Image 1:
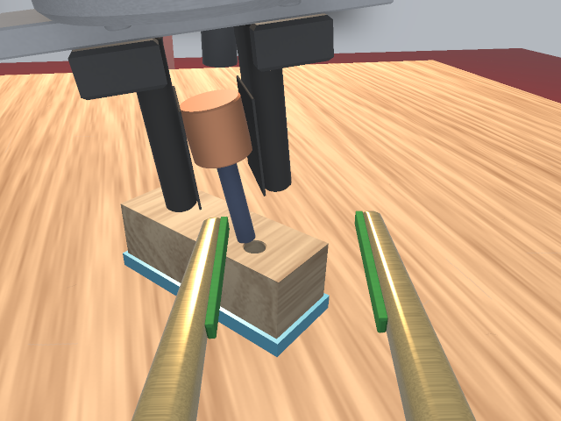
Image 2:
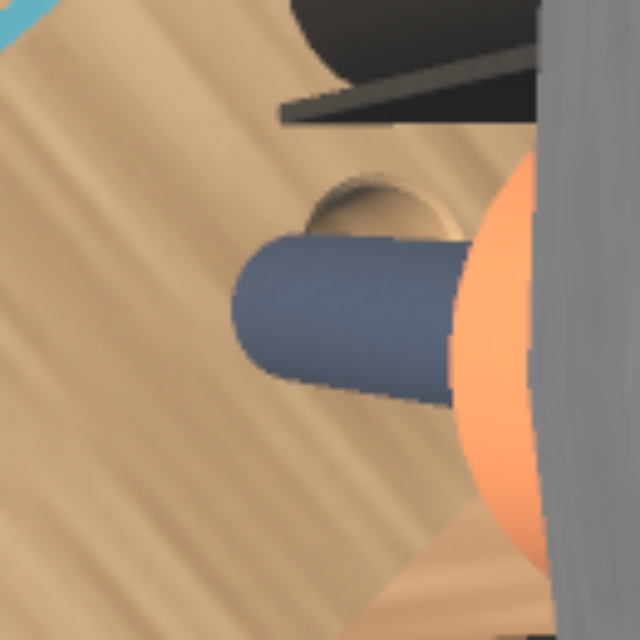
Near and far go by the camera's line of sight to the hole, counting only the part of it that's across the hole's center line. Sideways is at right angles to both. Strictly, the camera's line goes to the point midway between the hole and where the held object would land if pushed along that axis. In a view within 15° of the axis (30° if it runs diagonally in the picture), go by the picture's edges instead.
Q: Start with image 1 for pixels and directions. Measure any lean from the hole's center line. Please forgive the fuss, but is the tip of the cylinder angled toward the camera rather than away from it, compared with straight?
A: No
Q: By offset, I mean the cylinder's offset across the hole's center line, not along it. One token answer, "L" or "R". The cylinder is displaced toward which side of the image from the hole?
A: L
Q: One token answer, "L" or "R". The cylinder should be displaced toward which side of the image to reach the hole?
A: R
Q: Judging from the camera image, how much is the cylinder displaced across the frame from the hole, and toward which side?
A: 2.6 mm toward the left
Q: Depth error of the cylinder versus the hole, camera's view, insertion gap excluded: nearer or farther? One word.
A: farther
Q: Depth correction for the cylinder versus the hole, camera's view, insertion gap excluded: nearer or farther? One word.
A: nearer
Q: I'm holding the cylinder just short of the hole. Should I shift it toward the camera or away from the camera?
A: I should shift it toward the camera.
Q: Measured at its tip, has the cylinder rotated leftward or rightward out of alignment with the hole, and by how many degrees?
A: Rightward, 12°
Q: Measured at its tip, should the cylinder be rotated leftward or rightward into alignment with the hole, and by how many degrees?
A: Leftward, 12°
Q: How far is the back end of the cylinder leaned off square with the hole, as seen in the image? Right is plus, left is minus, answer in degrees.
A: -12°
